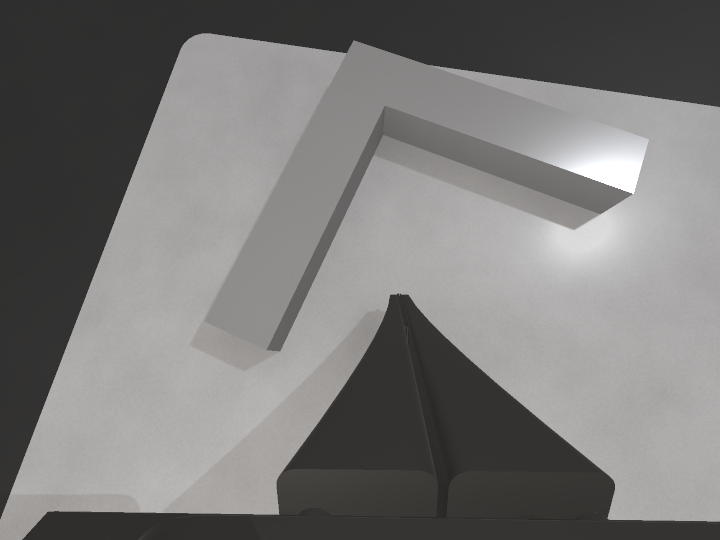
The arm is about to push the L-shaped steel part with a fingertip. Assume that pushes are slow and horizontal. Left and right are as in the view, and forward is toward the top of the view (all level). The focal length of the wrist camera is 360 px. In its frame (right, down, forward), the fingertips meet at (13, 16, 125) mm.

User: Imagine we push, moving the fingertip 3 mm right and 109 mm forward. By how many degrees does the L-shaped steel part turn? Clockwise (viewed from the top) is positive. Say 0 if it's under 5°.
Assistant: 0
